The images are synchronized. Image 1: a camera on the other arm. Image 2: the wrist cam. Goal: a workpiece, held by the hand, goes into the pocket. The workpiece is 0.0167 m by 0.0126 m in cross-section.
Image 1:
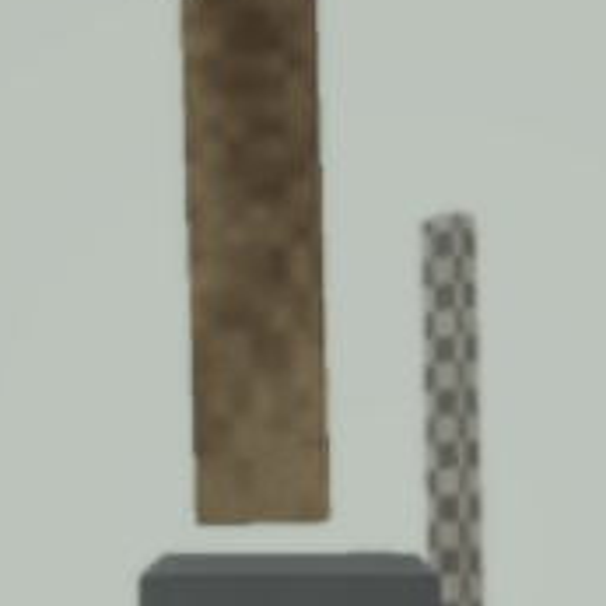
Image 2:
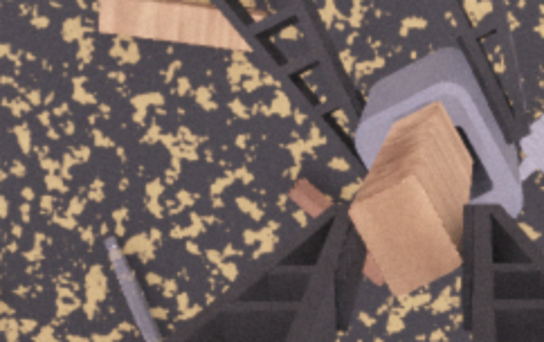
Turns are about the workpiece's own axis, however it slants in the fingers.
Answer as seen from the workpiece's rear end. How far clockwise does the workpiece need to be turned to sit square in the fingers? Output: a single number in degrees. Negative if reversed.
27
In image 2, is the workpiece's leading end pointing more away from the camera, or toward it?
away
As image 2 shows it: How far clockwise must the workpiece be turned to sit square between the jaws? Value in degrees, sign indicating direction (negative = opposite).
27
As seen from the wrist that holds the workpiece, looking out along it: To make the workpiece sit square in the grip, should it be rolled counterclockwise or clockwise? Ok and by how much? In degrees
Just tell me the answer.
clockwise, 27 deg
